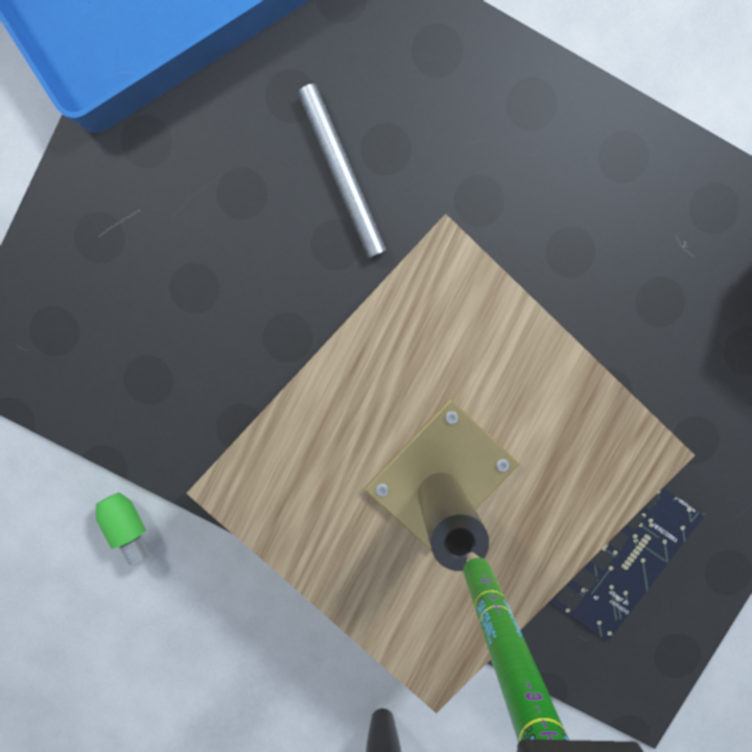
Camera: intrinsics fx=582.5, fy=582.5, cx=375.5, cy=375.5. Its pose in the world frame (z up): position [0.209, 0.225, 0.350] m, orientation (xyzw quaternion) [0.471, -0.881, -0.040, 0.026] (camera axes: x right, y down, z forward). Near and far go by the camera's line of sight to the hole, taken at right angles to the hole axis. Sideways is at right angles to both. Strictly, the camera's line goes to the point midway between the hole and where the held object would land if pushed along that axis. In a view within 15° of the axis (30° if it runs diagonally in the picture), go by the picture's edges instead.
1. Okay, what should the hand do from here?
Shift the grasped pen 2 mm to the left and 3 mm nearer to the camera. Then guide it straight in.
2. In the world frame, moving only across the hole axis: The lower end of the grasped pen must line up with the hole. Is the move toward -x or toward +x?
+x
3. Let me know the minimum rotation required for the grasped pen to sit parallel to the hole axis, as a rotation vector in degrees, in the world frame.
[0, -2, 0]
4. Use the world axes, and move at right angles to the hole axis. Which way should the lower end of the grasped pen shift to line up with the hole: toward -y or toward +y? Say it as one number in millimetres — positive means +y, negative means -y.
1
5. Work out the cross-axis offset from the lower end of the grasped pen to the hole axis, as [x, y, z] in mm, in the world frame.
[3.4, 1.3, 0.0]
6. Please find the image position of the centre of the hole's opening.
(460, 543)
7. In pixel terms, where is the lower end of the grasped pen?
(469, 551)
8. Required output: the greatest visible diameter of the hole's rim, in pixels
28 px
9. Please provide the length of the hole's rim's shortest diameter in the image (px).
27 px
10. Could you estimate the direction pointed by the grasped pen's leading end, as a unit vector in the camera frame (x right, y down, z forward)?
[0.02, -0.07, 1.00]
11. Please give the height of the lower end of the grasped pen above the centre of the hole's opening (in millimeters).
2 mm
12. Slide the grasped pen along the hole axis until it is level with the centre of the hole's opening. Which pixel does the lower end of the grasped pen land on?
(468, 549)
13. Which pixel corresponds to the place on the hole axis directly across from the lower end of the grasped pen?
(461, 545)
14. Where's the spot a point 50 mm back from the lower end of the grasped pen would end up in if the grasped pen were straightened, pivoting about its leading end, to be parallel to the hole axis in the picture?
(504, 632)
